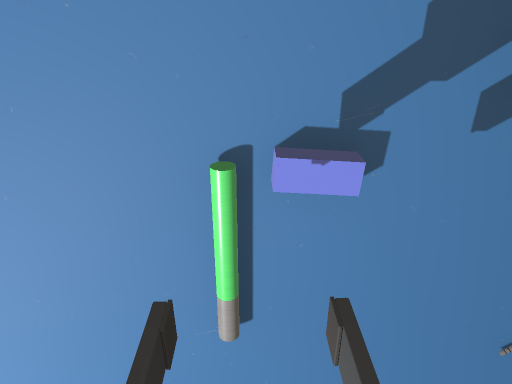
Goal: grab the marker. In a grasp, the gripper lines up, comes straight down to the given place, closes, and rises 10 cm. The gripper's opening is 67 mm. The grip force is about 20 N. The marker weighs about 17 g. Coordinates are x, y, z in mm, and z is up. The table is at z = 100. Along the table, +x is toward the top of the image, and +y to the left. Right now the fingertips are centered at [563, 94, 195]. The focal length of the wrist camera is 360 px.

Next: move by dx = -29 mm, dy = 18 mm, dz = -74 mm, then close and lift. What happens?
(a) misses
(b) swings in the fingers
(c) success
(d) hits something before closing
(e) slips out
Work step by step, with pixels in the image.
Open fingertips: [172, 267] and [274, 265]
Their height above the table: 21 mm
Way in: clear.
Between the pads: nothing. They close 5 mm short of it.
Answer: a
